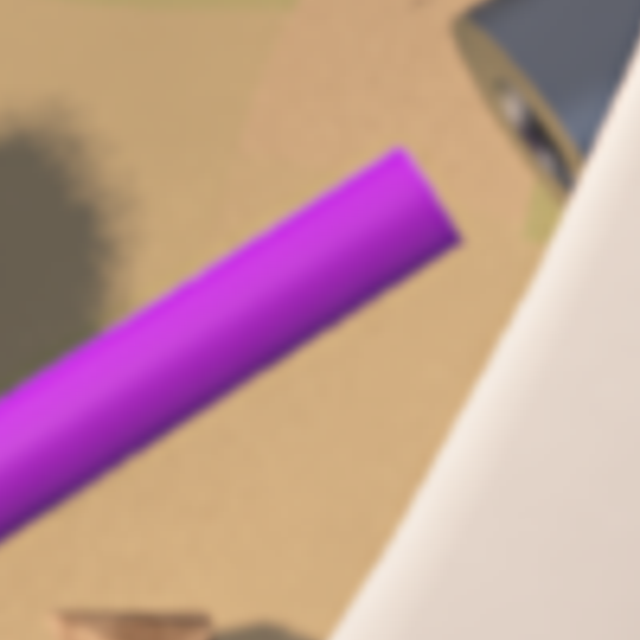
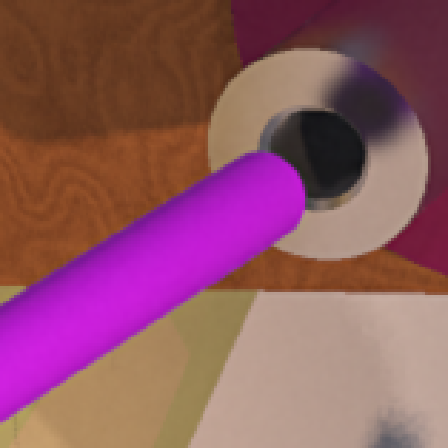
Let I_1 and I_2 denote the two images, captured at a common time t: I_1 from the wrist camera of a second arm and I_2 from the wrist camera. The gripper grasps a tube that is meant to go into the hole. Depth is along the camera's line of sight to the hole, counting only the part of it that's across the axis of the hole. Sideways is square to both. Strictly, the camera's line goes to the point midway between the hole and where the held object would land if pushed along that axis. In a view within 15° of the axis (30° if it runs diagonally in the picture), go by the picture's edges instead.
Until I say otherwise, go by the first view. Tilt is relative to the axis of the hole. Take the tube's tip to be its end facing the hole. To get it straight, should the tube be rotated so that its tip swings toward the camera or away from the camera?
Away from the camera
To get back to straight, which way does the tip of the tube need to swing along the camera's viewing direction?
Away from the camera
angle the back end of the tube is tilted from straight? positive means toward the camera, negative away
-5°
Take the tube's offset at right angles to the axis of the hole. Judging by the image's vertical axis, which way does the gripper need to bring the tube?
Down
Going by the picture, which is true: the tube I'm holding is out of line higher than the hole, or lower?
higher
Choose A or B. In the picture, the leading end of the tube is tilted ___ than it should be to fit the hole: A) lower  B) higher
A
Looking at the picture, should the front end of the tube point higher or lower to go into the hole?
higher
